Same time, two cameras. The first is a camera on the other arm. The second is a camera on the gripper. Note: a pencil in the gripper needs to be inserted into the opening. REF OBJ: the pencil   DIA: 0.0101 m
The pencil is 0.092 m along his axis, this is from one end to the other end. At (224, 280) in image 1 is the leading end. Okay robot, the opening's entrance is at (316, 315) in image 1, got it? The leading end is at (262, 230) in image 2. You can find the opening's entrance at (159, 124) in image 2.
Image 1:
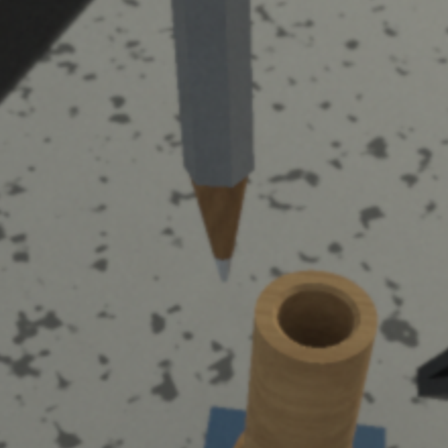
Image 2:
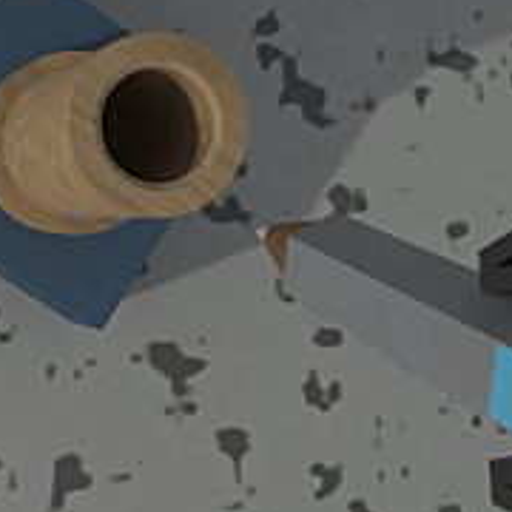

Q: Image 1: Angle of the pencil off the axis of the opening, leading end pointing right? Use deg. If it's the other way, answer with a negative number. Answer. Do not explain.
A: +5
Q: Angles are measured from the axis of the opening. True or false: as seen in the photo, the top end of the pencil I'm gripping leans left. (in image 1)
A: True
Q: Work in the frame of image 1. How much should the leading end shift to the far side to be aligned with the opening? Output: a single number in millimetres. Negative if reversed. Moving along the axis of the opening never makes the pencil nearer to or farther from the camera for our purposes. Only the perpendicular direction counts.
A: -3.8
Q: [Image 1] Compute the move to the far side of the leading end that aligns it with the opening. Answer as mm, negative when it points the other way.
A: -3.8
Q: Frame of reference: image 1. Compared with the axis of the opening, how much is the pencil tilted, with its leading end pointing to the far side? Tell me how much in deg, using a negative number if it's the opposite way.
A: -7
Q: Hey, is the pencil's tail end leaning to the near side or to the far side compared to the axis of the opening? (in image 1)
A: far side
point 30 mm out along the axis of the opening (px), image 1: (338, 163)
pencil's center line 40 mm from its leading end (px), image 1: (212, 36)
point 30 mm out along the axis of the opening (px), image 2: (248, 105)
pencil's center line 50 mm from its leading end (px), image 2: (469, 337)
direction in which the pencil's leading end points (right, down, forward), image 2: [-0.31, -0.17, 0.94]
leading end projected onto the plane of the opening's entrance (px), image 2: (257, 230)
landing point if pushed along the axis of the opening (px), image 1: (224, 287)
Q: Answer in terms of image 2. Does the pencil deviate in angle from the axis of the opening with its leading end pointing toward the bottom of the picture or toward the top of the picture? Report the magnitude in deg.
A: up, 9°
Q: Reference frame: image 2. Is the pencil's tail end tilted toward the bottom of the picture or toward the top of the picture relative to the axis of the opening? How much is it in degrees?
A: down, 9°
